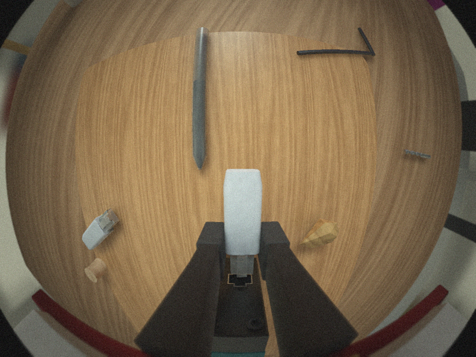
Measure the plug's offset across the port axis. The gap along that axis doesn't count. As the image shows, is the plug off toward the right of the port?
Yes
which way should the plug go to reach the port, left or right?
left
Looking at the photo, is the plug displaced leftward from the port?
No
